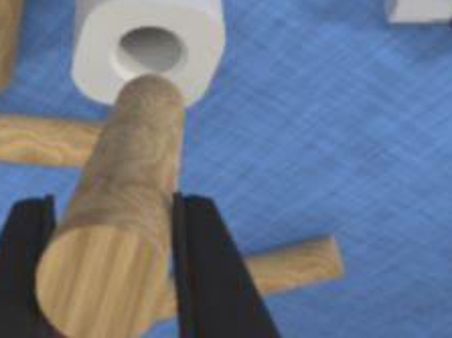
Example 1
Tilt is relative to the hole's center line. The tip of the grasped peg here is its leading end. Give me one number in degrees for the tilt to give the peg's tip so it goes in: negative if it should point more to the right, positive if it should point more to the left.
+4°

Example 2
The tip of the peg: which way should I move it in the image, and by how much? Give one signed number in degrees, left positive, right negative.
4°

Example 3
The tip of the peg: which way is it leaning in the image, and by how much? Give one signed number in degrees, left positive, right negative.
-4°

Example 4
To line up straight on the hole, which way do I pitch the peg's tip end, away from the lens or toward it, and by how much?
Toward the lens, 34°

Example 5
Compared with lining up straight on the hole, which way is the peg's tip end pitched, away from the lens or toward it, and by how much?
Away from the lens, 34°

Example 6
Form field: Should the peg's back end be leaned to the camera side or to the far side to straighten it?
The back end should be leaned 34° to the far side.
